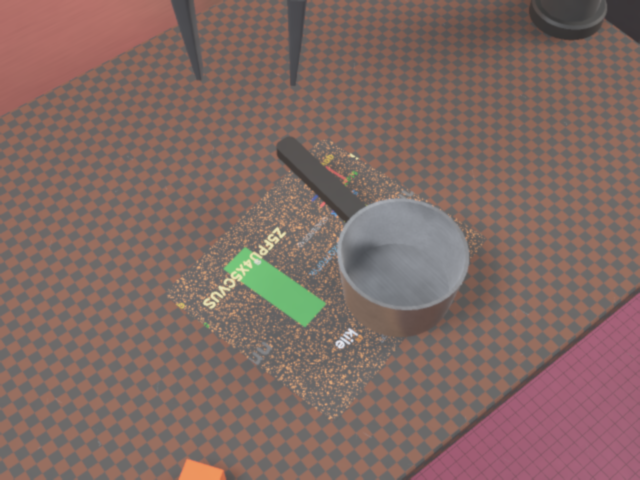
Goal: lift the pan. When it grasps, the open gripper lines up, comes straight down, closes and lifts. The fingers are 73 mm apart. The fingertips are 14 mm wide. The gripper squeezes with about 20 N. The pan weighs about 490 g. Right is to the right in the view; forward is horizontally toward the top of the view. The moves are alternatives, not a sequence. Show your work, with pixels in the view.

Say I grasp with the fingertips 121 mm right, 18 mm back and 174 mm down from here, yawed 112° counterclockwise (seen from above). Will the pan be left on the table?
Open fingertips: [369, 187] and [394, 246]
Their height above the table: 41 mm
Way in: clear.
The fingers overlap it by 26 mm from their tips.
Width at the pads: 7 mm
Once gripped, the pads press on it about 5° from head-on.
Weight: about 490 g
Center of mass: [394, 268], 50 mm horizontally from the middle of where it's gripped
The pads can hold that.
Answer: No.

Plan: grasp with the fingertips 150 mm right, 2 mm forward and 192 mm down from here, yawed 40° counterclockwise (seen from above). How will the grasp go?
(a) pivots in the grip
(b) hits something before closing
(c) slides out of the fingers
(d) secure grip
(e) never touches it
Open fingertips: [378, 227] and [435, 193]
Their height above the table: 22 mm
Way in: a finger hits the pan at [381, 201].
Answer: b

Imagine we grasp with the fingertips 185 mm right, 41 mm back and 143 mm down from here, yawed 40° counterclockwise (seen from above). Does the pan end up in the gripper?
Open fingertips: [422, 237] and [481, 200]
Their height above the table: 72 mm
Way in: clear.
Between the pads: nothing. They close 5 mm short of it.
Answer: No.

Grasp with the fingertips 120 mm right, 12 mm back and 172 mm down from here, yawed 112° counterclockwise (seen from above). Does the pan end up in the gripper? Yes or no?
Open fingertips: [367, 182] and [392, 240]
Their height above the table: 43 mm
Way in: clear.
The fingers overlap it by 24 mm from their tips.
Width at the pads: 6 mm
Once gripped, the pads press on it about 5° from head-on.
Weight: about 490 g
Center of mass: [394, 268], 50 mm horizontally from the middle of where it's gripped
The pads can hold that.
Answer: Yes
